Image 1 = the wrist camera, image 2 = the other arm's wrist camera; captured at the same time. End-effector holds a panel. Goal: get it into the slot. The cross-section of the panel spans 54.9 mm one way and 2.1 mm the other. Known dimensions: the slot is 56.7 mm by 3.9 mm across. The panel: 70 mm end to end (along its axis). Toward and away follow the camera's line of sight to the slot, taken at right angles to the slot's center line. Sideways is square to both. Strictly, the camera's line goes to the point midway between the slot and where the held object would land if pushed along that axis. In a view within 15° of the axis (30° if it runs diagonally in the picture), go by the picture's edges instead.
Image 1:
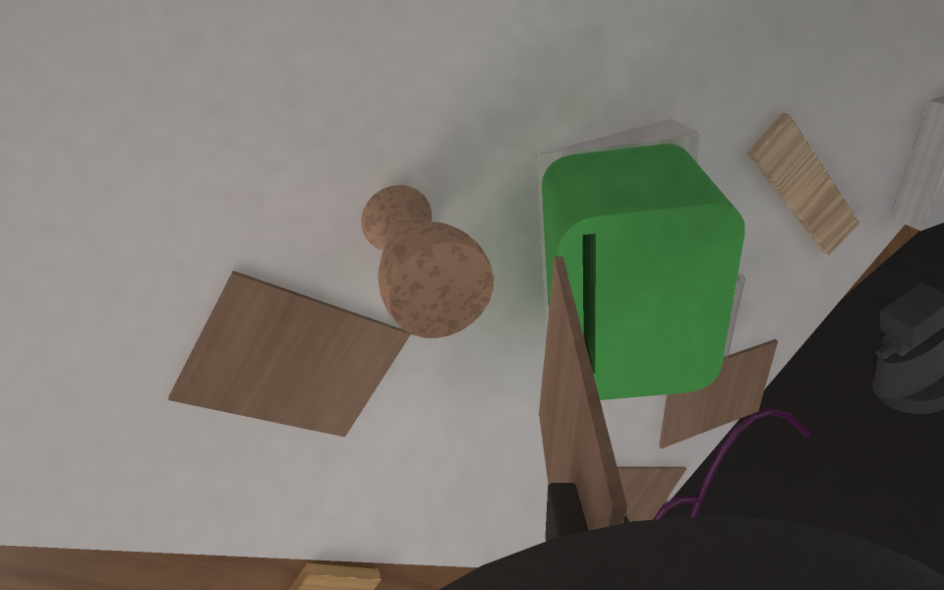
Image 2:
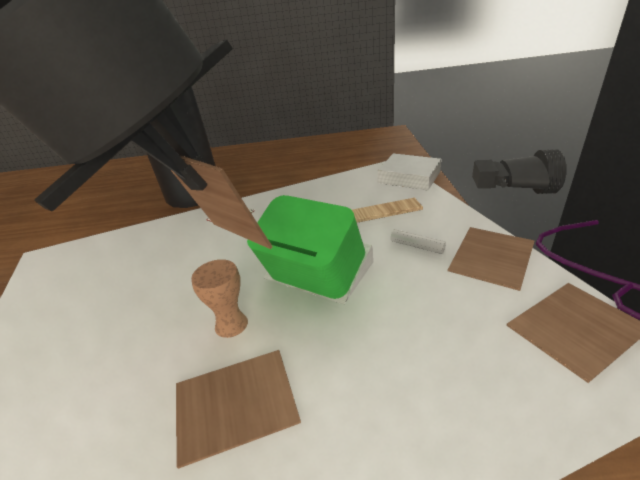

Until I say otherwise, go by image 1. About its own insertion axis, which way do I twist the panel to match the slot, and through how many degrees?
Counterclockwise, through 7 degrees.
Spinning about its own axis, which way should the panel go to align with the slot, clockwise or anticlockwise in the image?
It should go anticlockwise.
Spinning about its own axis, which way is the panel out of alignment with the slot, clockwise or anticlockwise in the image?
It's out clockwise.
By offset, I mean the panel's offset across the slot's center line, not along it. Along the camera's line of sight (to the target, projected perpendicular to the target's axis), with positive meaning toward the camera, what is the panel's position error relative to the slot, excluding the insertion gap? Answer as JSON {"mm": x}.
{"mm": 15.5}
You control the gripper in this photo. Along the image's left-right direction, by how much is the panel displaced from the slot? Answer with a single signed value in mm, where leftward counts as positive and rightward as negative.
+13.6 mm
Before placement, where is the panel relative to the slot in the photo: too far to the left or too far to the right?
It's too far to the left.
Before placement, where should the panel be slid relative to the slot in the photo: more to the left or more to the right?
It should be slid more to the right.
